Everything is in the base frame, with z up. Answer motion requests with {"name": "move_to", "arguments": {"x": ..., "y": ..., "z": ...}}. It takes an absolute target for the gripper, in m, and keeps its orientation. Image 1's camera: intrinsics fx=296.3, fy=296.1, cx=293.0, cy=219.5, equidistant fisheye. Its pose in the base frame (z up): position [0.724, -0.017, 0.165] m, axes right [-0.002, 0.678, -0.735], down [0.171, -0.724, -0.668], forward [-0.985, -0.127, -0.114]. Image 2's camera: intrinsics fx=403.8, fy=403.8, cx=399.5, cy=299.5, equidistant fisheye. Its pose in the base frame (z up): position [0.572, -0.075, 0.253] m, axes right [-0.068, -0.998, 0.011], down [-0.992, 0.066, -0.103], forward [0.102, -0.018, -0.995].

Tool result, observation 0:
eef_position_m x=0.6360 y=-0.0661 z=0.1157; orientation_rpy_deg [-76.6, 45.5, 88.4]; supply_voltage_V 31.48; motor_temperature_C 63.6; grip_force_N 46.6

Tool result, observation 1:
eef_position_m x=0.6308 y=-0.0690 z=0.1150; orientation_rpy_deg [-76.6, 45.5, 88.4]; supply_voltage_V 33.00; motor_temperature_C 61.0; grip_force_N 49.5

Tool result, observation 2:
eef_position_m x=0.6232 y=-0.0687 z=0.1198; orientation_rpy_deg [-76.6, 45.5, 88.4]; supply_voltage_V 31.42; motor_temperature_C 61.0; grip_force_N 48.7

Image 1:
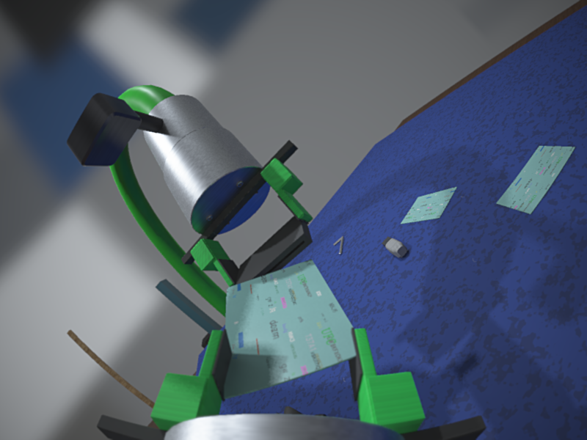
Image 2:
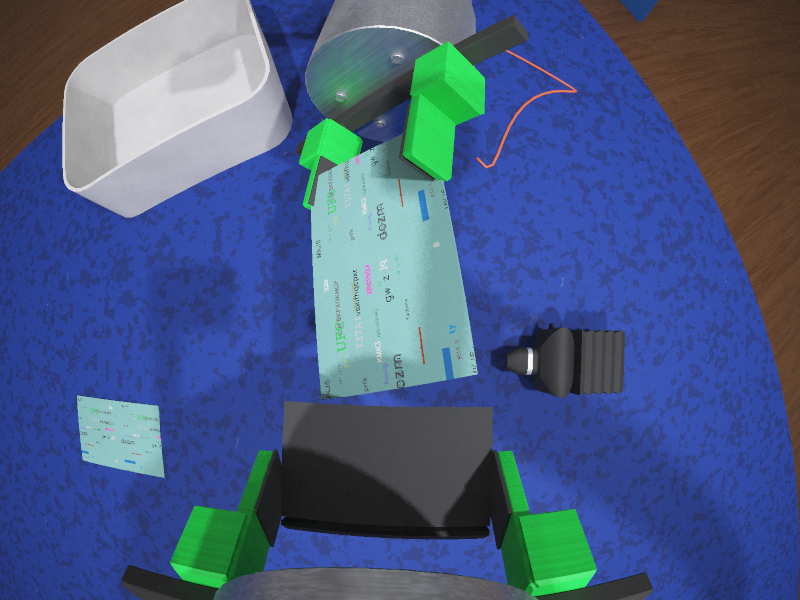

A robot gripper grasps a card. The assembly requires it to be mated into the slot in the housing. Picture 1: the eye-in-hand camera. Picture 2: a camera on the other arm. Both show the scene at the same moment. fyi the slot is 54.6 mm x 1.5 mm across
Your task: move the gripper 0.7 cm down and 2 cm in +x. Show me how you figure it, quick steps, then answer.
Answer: Now at x=0.6232 y=-0.0687 z=0.1198
Move by x=0.0200 y=0.0000 z=-0.0070
x: 0.6232 + 0.0200 = 0.6432
y: -0.0687 + 0.0000 = -0.0687
z: 0.1198 - 0.0070 = 0.1128
Answer: {"name": "move_to", "arguments": {"x": 0.6432, "y": -0.0687, "z": 0.1128}}
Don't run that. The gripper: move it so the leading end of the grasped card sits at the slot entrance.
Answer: {"name": "move_to", "arguments": {"x": 0.6182, "y": -0.0672, "z": 0.1197}}
